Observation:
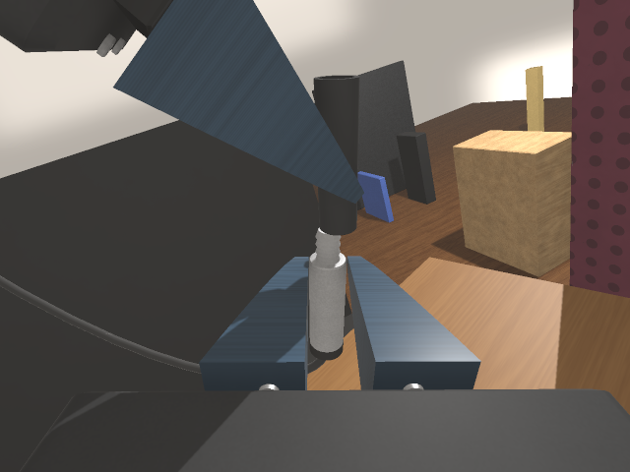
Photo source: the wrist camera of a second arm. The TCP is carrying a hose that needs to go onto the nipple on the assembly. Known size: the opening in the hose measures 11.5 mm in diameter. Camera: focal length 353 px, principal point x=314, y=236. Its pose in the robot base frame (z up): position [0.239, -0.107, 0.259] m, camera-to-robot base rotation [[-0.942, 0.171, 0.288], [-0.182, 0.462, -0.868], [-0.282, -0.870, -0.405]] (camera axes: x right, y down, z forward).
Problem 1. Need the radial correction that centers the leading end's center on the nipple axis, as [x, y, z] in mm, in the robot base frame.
[5.2, -10.5, 1.5]

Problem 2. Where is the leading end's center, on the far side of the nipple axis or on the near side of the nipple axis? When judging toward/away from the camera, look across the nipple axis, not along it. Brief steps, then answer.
Leading end at x=338, y=226, nipple at x=328, y=229
Gap along the axis ≈ 6.8 mm
Pushed straight on, it lands at x=337, y=241
Its miss has a component of 12.3 px to the near side
Scale that way ≈ 1.11 px/mm
Offset = 12.3 / 1.11 = 11.1 mm
Answer: Near side

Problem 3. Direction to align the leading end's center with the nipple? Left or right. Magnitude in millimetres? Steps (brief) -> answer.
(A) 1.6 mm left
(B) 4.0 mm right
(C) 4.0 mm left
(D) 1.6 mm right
Leading end at x=338, y=226, nipple at x=328, y=229
Gap along the axis ≈ 6.8 mm
Pushed straight on, it lands at x=337, y=241
Its miss has a component of 9.6 px right
Scale that way ≈ 2.38 px/mm
Offset = 9.6 / 2.38 = 4.0 mm
Answer: C

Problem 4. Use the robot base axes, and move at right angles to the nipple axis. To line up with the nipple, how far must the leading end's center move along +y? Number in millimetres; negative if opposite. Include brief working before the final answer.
Move right ≈ -4.0 mm, along [-0.95, -0.13, -0.28]
Move to the far side ≈ 11.1 mm, along [0.12, -0.99, 0.04]
y: -4.0 × -0.13 + 11.1 × -0.99 = -10.5 mm
Answer: -10.5

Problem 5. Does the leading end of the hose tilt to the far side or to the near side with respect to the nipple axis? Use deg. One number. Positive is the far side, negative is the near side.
1

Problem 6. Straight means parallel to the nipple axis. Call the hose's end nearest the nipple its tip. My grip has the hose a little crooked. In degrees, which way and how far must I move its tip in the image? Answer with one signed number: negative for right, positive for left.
2°

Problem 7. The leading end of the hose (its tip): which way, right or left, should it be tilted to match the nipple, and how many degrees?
Left, 2°

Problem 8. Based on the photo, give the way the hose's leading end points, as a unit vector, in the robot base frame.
[0.25, -0.02, -0.97]

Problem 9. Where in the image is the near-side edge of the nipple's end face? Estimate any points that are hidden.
x=328, y=233

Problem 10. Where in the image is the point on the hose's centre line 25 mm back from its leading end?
x=337, y=165

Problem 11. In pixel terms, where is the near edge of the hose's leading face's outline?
x=338, y=235

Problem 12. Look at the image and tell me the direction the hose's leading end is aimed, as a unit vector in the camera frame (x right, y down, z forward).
[0.04, 0.87, 0.48]

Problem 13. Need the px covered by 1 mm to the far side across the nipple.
1.0

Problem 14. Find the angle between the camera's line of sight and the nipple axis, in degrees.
63

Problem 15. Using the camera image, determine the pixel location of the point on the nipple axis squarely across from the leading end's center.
x=328, y=215

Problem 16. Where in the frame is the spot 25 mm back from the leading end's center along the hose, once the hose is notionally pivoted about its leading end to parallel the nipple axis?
x=340, y=165

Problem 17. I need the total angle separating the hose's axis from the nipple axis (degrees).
2
